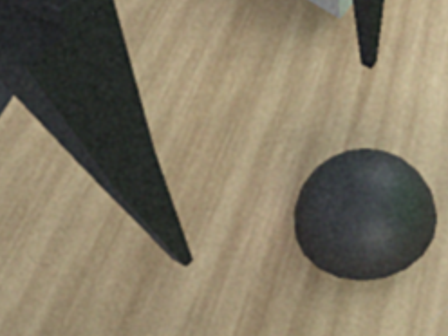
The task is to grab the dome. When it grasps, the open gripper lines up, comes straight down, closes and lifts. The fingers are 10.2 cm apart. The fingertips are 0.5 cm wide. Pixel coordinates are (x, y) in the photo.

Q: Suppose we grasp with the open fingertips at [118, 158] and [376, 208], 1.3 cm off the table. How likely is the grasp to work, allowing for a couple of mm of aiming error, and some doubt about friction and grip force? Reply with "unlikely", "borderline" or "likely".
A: unlikely
